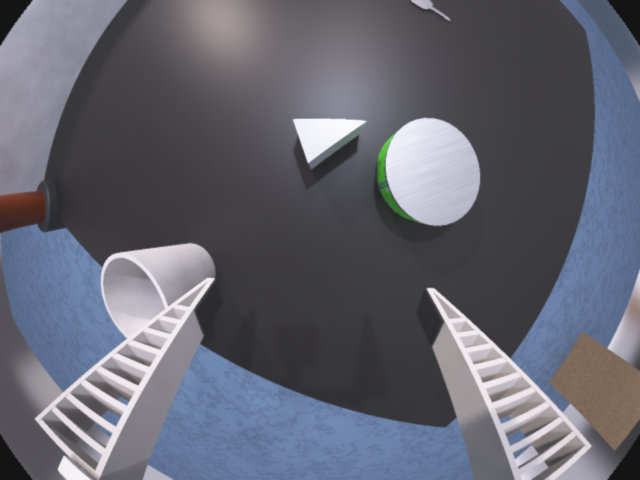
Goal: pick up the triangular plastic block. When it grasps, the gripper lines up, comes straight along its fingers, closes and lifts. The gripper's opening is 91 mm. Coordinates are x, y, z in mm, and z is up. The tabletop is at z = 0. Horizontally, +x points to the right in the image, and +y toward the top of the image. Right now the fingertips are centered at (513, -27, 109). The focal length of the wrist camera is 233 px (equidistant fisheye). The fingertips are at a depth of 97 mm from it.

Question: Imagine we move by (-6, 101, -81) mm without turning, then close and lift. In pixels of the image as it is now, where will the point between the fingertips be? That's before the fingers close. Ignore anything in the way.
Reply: (314, 123)

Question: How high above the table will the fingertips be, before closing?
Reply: 28 mm

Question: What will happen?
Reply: It's held firmly, and lifts cleanly.
